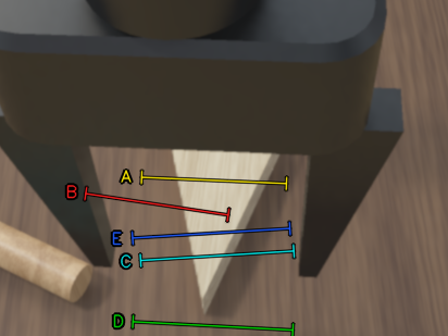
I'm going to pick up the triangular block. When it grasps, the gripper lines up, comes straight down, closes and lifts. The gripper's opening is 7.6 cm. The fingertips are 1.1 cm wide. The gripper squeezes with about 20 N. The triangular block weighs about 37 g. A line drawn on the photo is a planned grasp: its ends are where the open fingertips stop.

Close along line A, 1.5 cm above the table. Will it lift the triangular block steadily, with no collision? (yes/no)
yes
